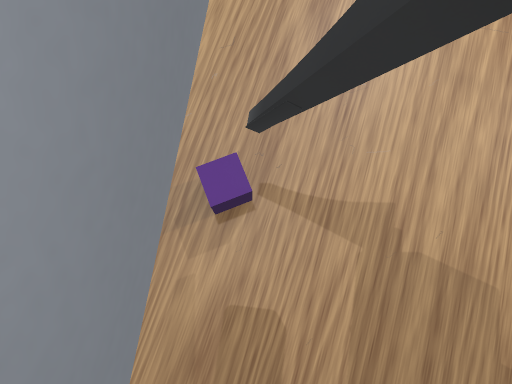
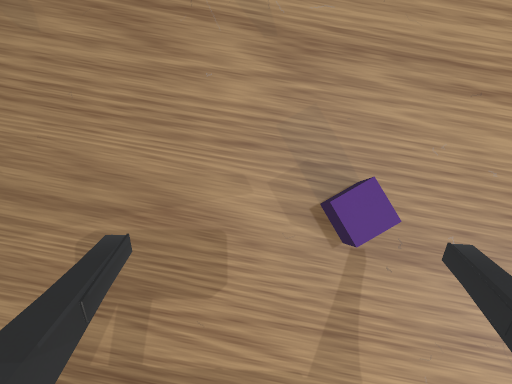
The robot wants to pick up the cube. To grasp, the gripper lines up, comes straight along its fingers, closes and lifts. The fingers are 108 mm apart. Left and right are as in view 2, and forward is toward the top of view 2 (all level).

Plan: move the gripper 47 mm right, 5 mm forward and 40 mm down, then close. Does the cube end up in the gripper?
No
